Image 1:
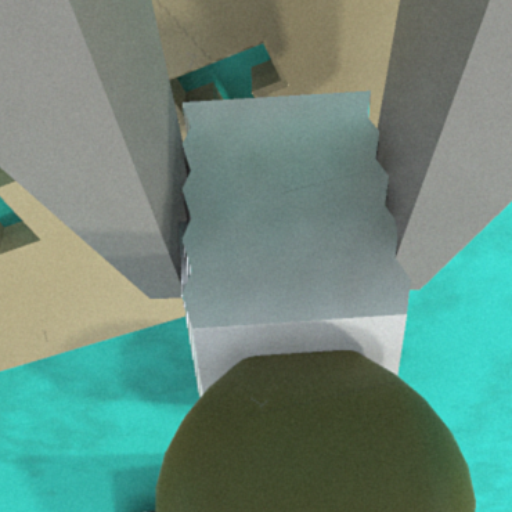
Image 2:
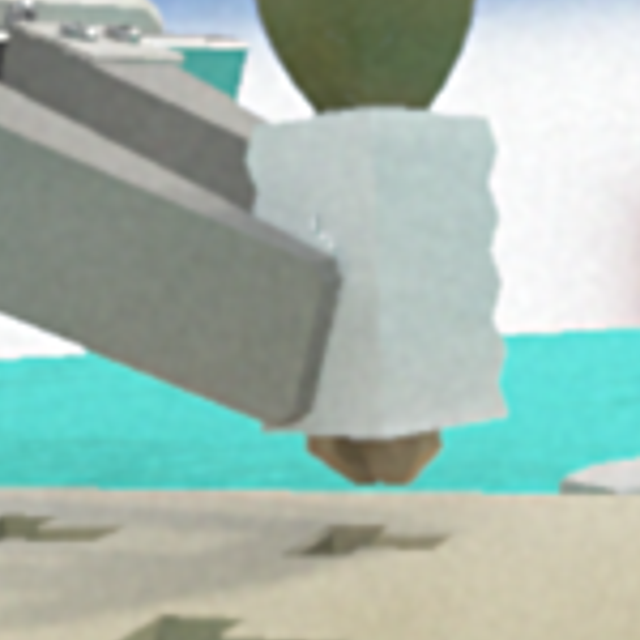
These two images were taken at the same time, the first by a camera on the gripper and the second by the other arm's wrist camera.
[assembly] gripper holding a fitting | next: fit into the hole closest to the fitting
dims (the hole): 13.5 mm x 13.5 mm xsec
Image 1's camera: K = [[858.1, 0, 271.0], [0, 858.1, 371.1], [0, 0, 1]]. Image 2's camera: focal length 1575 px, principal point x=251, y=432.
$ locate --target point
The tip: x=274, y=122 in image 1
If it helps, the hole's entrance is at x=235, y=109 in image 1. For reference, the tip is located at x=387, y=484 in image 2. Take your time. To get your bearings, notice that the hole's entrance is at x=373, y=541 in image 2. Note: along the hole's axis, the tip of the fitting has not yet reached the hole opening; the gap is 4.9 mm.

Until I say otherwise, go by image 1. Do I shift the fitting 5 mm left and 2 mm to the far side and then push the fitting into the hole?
Not yet. Swing the fitting's tail end 2° left, pivoting on its tip. Twist it 21° counterclockwise, as seen from its tail end. Then make that move, and slide it straight in.
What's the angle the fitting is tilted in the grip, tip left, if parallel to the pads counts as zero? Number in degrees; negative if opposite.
+2
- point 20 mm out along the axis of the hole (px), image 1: x=235, y=222
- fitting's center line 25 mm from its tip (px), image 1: x=290, y=274
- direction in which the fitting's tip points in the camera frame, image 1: [-0.06, -0.81, 0.59]
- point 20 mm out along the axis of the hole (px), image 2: x=362, y=346
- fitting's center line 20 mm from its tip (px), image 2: x=379, y=292
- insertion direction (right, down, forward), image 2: [0.06, 0.99, 0.14]
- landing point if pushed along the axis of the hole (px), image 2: x=390, y=530
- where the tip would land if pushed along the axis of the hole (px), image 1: x=273, y=96
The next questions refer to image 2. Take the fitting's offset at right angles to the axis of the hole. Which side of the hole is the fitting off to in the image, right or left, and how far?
Right, 2 mm
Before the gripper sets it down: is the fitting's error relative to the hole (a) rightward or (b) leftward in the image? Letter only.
a
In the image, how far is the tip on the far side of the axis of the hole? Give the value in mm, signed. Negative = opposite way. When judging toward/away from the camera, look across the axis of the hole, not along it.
+5
